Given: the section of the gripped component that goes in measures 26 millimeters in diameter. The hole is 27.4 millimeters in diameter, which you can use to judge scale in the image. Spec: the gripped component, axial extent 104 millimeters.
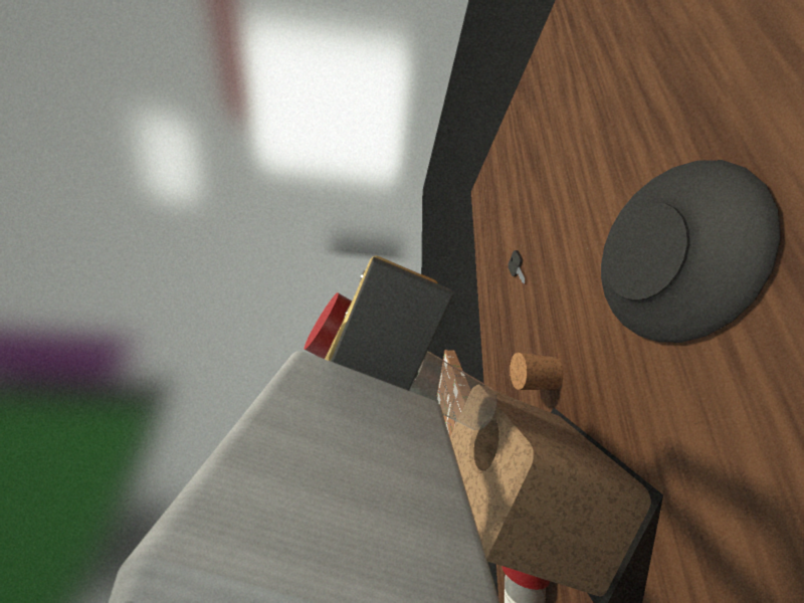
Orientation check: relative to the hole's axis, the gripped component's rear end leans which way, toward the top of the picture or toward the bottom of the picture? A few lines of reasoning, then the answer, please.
Tip at (481, 408)
50 mm back along its center line: (411, 369)
If it were straight, that would be at (401, 377)
The difference has a component of 9.6 px toward the top of the picture
At about 1.87 px/mm, that's 9.6 / 1.87 = 5.1 mm
Its rear end leans asin(5.1 / 50) = 6° that way, so its tip points toward the bottom of the picture
=> up

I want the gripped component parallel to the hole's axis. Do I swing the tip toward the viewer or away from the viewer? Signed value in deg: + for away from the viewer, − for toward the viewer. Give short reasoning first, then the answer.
If it were straight, the gripped component would be seen about 64° from end-on
It's seen about 52° from end-on
Its rear end leans 64 - 52 = 12° toward the viewer, so its tip points away from the viewer
=> -12
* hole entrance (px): (483, 443)
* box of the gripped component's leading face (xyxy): [467, 389, 496, 428]
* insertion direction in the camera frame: [0.92, 0.38, 0.12]
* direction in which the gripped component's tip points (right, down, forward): [0.81, 0.50, 0.29]
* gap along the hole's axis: 5.6 mm
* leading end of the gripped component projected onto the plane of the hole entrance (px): (489, 411)
